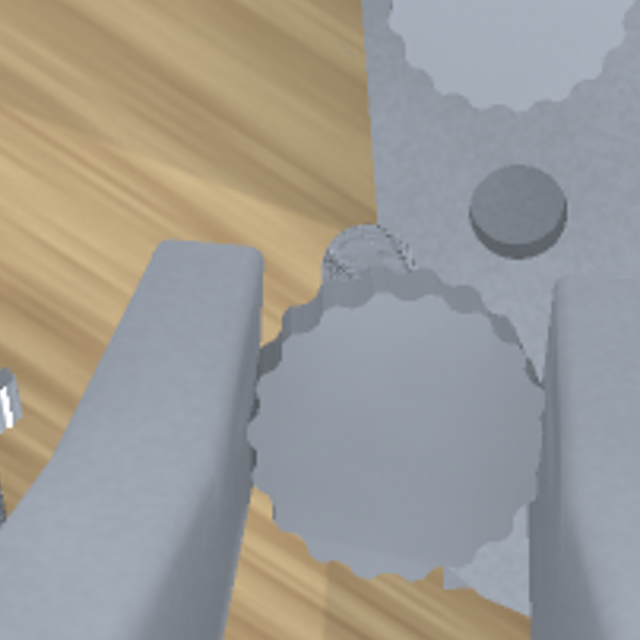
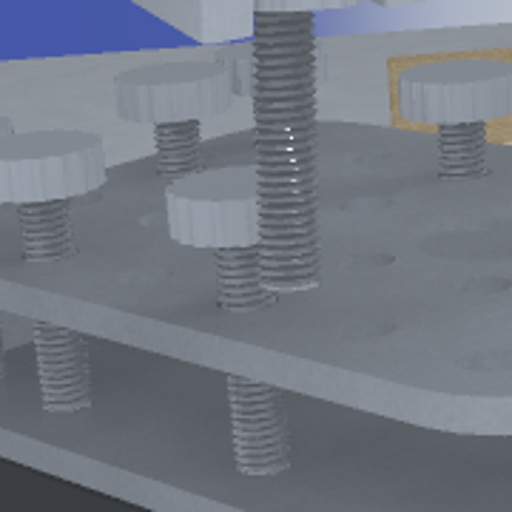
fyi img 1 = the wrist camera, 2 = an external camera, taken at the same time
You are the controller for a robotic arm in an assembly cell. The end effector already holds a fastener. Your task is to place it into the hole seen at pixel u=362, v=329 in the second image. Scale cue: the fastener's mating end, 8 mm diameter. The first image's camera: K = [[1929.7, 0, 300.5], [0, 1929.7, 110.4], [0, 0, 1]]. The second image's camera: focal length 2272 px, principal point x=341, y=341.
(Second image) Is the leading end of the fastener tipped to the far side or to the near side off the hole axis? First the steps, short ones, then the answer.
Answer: If it were straight, the fastener would be seen about 73° from end-on
It's seen about 78° from end-on
Its back end leans 78 - 73 = 5° to the far side, so its leading end points to the near side
So: near side
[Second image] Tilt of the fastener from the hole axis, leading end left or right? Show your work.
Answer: Leading end at x=290, y=284
30 mm back along its center line: x=283, y=39
If it were straight, that would be at x=269, y=43
The difference has a component of 14.6 px right
At about 8.4 px/mm, that's 14.6 / 8.4 = 1.7 mm
Its back end leans asin(1.7 / 30) = 3° that way, so its leading end points left
So: left
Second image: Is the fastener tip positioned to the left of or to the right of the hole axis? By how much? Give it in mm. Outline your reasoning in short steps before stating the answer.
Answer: Leading end at x=290, y=284, hole at x=362, y=329
Gap along the axis ≈ 9.6 mm
Pushed straight in, it lands at x=296, y=358
Its miss has a component of 68.3 px left
Scale that way ≈ 7.94 px/mm
Offset = 68.3 / 7.94 = 8.6 mm
So: left, 8.6 mm
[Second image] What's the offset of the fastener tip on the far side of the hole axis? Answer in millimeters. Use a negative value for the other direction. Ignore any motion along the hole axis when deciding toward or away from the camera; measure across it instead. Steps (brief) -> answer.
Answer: The second image: leading end at x=290, y=284, hole at x=362, y=329
The first image: leading end at x=367, y=268, hole at x=518, y=212
Let g be the gap along the axis, d the offset away from the second image's camera, and s the offset to the right in the second image
s ≈ -8.6 mm
In the second image it looks 6.1 mm out along the axis: 0.95 g + 0.31 d = 6.1
In the first image it looks 3.2 mm out along the axis: 0.26 g - 0.68 d + 0.69 s = 3.2
Solving: g = 9.6 mm, d = -9.8 mm
So: -9.8
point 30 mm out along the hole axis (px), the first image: x=531, y=321
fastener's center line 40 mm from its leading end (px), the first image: x=398, y=436
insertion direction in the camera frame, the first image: [0.08, -0.21, 0.97]
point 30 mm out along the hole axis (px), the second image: x=344, y=99
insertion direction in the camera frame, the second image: [0.08, 0.95, 0.31]
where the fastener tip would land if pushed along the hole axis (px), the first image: x=372, y=236
